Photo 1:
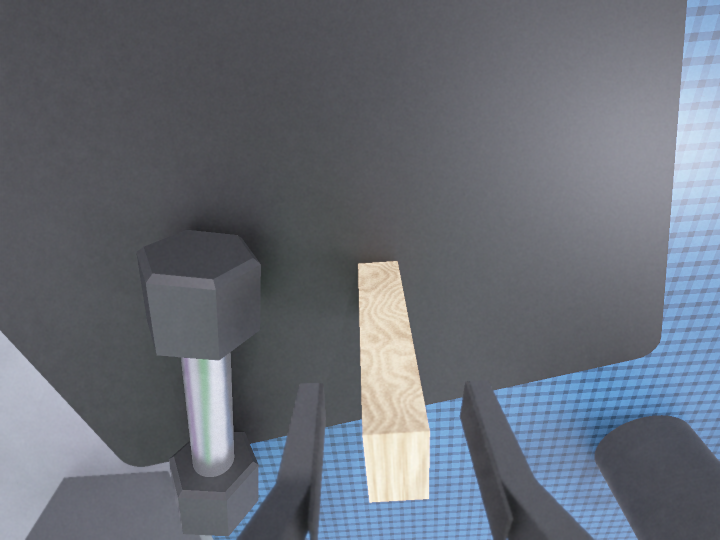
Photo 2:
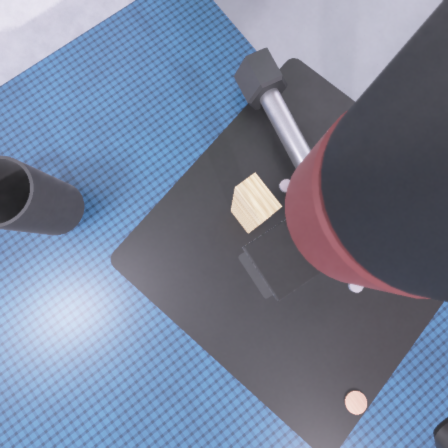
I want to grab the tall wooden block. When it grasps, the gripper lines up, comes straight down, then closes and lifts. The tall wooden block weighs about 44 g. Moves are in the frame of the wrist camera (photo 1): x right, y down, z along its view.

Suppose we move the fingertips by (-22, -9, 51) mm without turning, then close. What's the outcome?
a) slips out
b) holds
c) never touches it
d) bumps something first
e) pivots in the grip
d

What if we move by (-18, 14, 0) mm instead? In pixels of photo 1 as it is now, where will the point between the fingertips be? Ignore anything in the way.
(325, 452)

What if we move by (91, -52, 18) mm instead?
(680, 214)

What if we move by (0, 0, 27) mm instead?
(387, 375)
